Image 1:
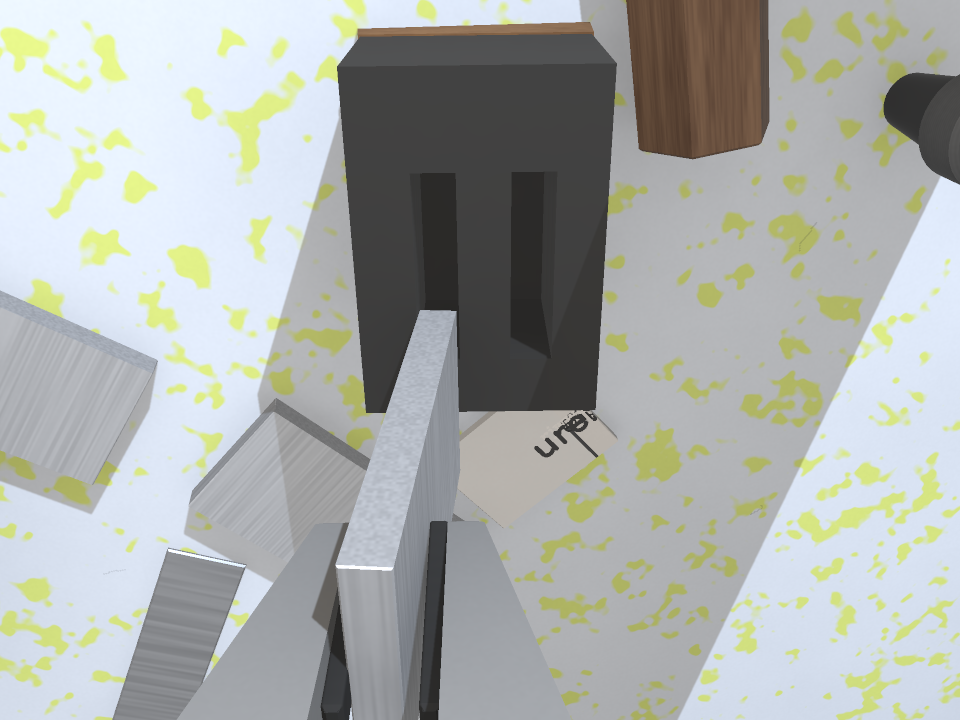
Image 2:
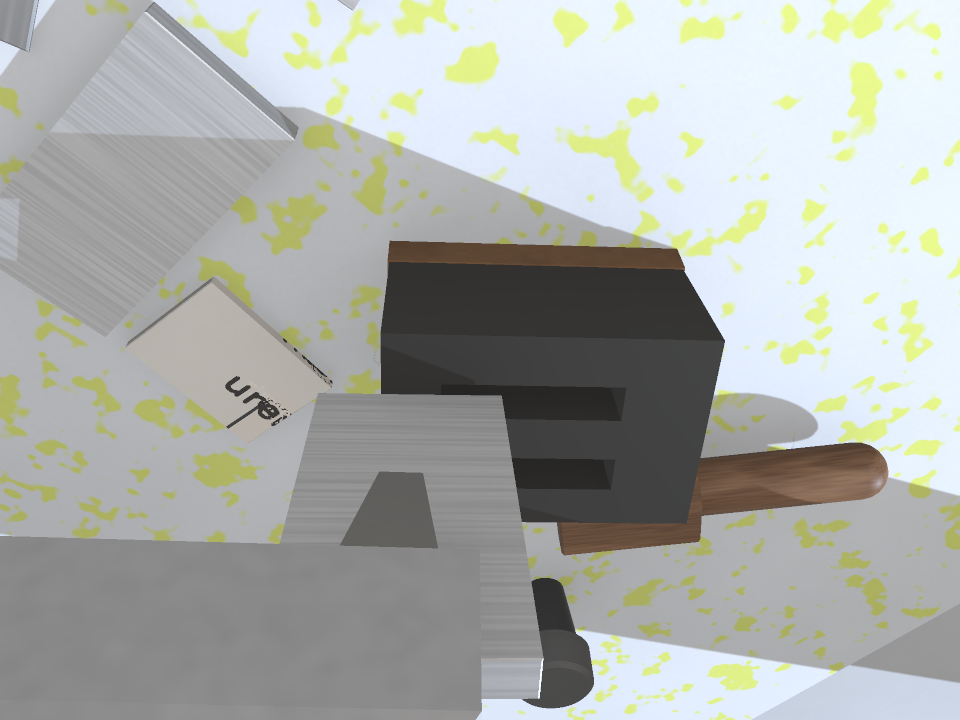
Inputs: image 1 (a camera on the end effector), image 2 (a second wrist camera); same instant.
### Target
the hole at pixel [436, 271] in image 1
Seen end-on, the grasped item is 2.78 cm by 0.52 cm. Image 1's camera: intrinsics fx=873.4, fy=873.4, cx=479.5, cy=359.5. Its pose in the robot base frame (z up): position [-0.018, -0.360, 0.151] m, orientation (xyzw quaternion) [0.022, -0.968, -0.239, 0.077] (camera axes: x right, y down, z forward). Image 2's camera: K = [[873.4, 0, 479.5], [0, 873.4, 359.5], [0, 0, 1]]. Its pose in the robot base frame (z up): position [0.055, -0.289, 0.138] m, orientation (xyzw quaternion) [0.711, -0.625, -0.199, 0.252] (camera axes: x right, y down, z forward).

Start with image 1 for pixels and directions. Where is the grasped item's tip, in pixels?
(441, 393)

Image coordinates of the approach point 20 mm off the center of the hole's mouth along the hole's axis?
(430, 333)

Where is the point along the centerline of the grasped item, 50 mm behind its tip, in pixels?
(383, 640)

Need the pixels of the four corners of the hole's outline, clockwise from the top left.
(409, 173), (455, 172), (460, 359), (418, 360)

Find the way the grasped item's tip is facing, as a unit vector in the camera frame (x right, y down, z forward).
[0.08, -0.46, 0.88]

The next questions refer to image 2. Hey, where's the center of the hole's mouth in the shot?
(532, 402)

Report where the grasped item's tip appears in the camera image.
(410, 409)

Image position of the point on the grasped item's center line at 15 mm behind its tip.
(408, 460)

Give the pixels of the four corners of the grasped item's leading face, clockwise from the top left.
(318, 392), (501, 395), (499, 425), (319, 422)

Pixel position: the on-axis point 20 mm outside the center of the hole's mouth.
(546, 482)

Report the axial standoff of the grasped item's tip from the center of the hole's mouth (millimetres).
2.0 mm

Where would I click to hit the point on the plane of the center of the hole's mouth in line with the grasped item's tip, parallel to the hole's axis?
(410, 401)

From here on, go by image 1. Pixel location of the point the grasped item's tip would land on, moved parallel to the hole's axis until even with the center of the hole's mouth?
(441, 386)

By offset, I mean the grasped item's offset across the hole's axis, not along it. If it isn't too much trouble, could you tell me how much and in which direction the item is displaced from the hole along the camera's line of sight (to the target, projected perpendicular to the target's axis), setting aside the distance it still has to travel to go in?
18.9 mm away from the camera

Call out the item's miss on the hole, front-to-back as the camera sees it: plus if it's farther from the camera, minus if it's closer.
+18.9 mm

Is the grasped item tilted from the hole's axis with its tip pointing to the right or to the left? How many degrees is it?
right, 5.0 deg

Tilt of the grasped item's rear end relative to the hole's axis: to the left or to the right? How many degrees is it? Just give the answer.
left, 5.0 deg

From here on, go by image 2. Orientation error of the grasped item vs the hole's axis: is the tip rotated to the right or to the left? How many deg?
left, 0.9 deg
